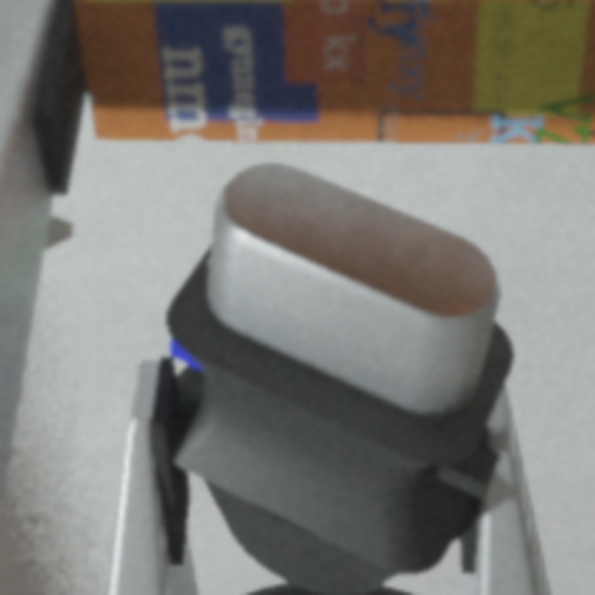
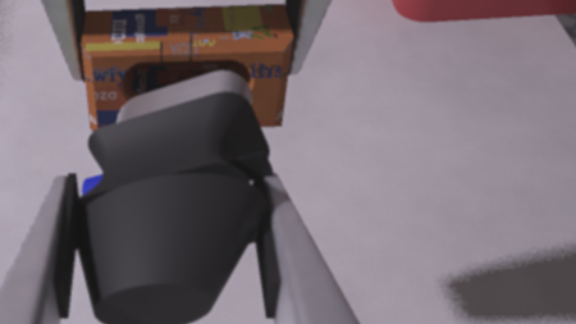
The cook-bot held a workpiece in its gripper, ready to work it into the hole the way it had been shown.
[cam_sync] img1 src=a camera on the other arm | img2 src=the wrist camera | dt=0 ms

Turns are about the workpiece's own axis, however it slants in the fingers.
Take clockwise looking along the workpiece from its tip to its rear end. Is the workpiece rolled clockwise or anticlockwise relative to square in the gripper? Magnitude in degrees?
23° clockwise

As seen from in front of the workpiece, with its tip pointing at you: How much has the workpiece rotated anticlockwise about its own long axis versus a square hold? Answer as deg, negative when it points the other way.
-23

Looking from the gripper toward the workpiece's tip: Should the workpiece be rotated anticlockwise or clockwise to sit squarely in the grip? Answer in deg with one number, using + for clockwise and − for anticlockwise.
23

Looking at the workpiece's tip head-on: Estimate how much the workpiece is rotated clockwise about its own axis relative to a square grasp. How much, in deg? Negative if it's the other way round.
23
